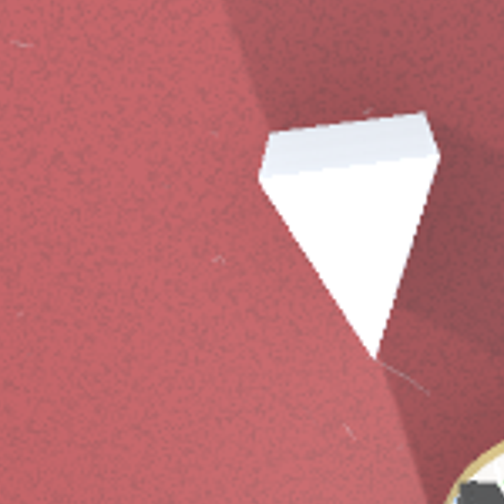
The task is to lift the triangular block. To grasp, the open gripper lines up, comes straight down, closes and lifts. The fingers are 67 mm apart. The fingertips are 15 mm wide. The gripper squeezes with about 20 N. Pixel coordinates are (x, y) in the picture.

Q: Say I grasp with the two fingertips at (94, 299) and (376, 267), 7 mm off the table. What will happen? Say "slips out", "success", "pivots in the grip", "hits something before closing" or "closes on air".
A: hits something before closing
